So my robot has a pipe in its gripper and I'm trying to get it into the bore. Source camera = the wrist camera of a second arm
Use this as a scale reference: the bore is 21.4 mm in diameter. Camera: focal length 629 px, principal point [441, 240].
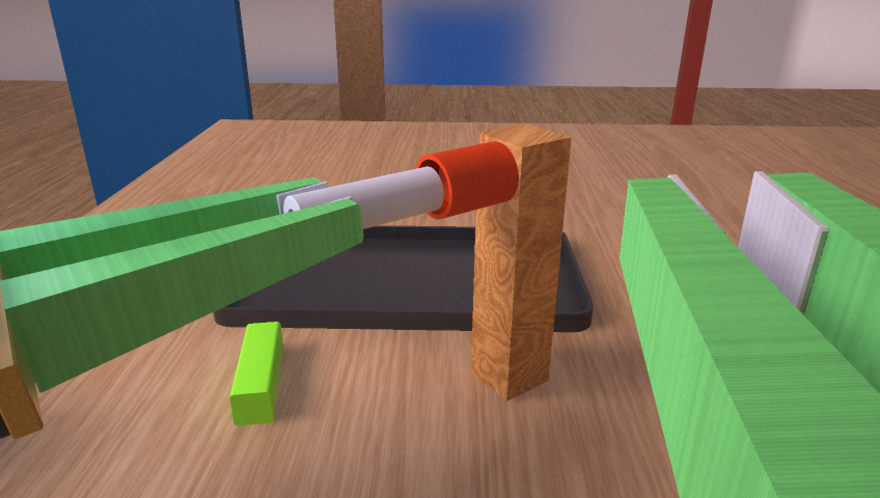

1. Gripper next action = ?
It's lined up and straight, so push it straight in.

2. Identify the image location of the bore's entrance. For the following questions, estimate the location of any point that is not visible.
[432, 187]

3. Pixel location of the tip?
[430, 188]

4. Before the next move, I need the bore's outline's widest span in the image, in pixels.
56 px

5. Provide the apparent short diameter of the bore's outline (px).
30 px

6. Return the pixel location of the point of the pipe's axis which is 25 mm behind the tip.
[372, 202]

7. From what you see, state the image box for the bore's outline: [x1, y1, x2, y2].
[417, 159, 449, 214]

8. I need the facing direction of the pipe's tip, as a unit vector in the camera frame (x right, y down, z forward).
[0.81, -0.24, 0.53]

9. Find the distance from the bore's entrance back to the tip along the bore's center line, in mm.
1.6 mm

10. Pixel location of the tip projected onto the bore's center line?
[428, 188]

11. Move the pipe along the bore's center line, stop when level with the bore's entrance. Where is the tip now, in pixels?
[434, 187]

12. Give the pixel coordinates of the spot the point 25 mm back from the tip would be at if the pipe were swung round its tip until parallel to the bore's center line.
[372, 202]
